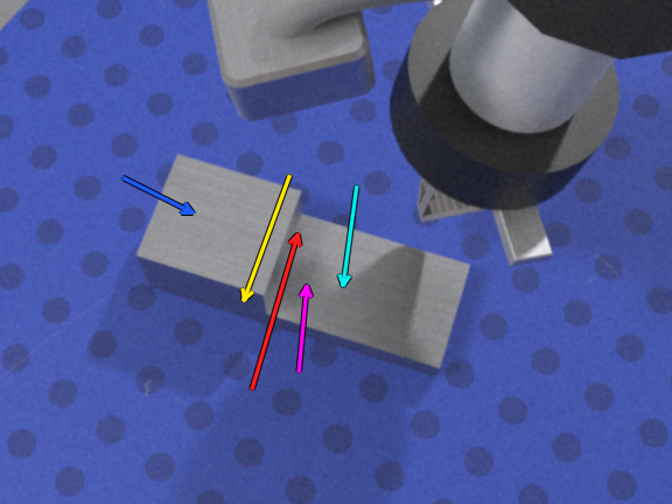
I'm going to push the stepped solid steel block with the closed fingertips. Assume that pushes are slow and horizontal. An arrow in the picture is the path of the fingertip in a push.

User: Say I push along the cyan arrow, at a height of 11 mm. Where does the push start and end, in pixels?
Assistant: From [356, 186] to [343, 285]

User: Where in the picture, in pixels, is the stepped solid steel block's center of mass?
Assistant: [274, 259]

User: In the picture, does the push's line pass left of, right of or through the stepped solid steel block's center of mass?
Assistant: Right of it

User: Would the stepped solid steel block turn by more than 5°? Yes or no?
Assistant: Yes
